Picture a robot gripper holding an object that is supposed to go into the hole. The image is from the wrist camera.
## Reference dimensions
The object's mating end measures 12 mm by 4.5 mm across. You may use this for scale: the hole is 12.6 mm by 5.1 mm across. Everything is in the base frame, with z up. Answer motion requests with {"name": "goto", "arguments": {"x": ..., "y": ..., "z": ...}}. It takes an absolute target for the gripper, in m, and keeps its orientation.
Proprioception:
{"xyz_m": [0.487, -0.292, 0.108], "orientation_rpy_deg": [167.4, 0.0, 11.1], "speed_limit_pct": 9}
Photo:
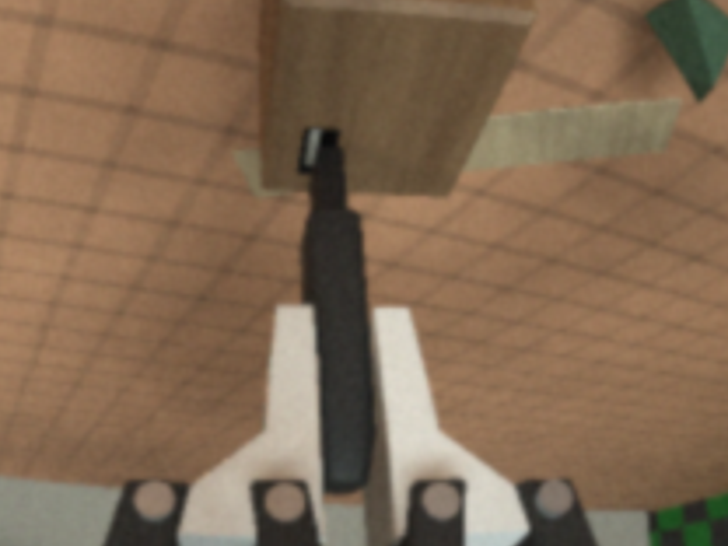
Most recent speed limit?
9%

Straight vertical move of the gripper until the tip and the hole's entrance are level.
{"name": "goto", "arguments": {"x": 0.487, "y": -0.292, "z": 0.107}}

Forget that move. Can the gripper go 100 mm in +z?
{"name": "goto", "arguments": {"x": 0.487, "y": -0.292, "z": 0.208}}
